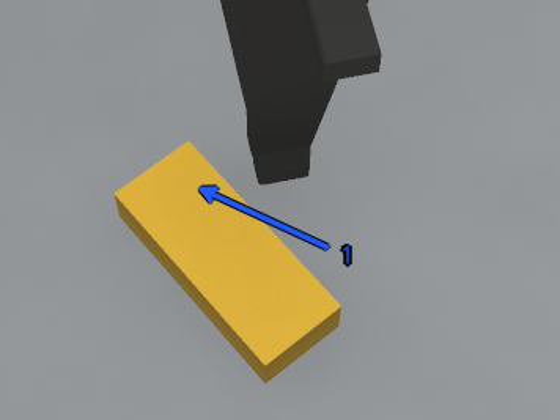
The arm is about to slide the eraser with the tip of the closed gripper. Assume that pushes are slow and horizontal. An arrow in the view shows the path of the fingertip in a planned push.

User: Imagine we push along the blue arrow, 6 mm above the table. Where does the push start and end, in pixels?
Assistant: From [326, 247] to [201, 189]

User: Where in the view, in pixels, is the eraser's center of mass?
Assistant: [226, 259]

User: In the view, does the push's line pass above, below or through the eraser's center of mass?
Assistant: Above it

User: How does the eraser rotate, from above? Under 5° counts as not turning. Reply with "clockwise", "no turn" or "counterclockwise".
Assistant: counterclockwise
